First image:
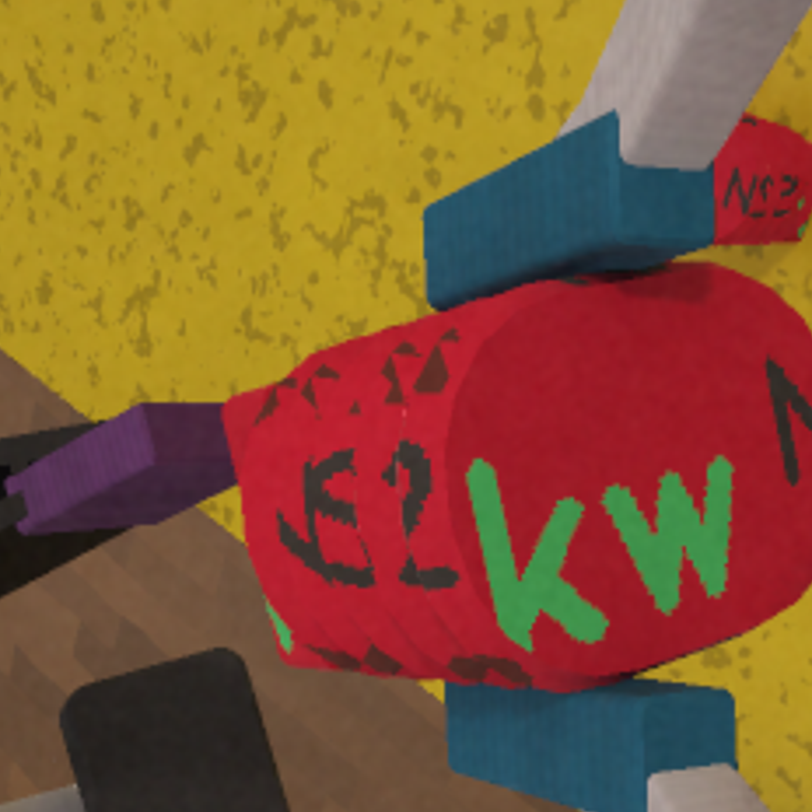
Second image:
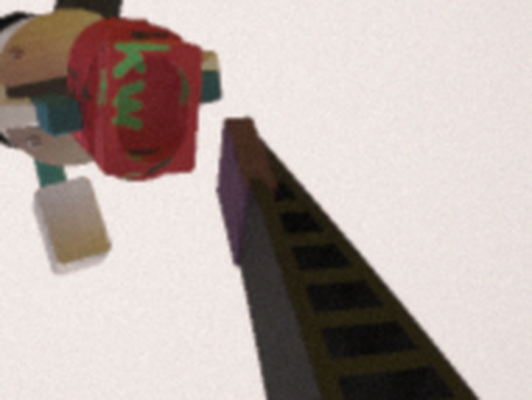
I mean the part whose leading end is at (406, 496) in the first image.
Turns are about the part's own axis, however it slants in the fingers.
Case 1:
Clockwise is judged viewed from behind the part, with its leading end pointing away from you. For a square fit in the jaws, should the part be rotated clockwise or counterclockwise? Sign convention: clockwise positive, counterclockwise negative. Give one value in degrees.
11
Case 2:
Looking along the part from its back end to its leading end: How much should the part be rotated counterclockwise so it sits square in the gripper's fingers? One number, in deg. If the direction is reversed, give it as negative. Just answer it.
-11
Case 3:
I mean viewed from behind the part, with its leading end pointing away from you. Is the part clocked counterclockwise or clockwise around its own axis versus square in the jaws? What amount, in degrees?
counterclockwise, 11°
